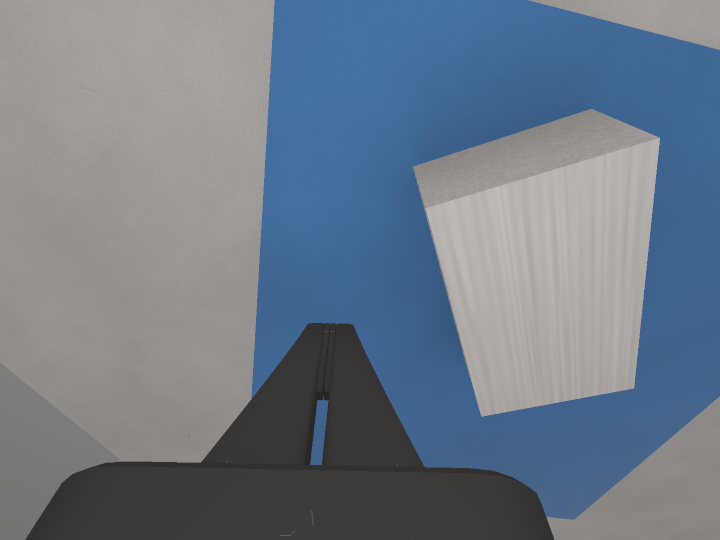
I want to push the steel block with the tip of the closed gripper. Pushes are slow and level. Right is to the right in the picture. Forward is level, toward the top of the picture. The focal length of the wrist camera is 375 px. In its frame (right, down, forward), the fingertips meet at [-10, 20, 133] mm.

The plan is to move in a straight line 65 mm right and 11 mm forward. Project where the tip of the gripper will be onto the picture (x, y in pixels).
[521, 303]

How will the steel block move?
It slides, and turns counterclockwise by about 15° (seen from above).
